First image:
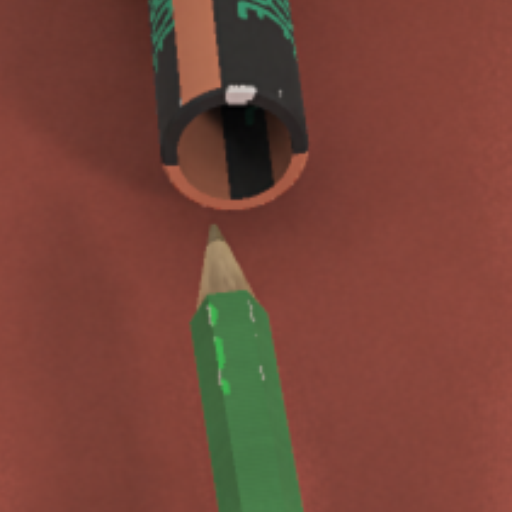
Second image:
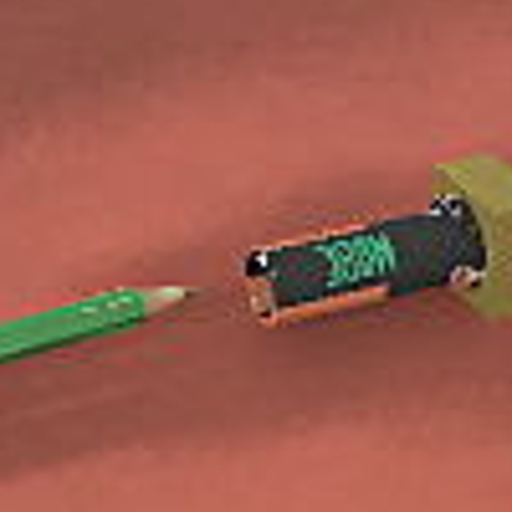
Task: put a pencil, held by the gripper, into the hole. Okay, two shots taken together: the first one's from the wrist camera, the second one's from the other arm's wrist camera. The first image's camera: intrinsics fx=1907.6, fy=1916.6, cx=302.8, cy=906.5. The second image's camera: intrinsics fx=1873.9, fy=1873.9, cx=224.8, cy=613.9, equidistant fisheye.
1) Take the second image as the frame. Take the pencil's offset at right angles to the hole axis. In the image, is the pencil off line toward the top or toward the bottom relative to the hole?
Toward the top
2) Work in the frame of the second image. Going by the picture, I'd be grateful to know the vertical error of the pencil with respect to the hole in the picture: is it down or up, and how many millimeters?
Up, 3 mm
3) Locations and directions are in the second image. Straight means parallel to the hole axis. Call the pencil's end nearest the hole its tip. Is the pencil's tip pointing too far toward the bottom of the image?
No
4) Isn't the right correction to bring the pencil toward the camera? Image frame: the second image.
Yes
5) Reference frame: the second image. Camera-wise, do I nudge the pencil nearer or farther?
nearer
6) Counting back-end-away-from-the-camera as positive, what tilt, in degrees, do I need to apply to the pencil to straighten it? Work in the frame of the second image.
2.0 degrees
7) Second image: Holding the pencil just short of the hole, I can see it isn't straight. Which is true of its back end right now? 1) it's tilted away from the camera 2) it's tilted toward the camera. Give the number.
2
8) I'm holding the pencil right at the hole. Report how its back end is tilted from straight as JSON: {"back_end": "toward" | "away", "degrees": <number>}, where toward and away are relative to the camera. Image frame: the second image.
{"back_end": "toward", "degrees": 2.0}
